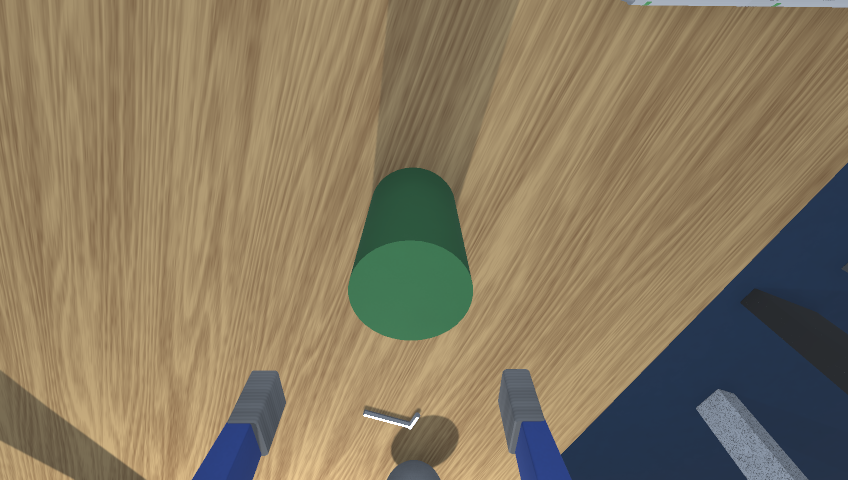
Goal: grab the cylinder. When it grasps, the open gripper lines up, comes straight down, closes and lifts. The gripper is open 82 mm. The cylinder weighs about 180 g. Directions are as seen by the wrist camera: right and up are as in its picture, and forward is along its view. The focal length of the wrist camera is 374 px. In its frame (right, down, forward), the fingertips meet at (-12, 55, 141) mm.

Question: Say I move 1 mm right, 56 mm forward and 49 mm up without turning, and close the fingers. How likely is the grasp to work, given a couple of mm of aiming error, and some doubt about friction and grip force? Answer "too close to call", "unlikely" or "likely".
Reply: likely
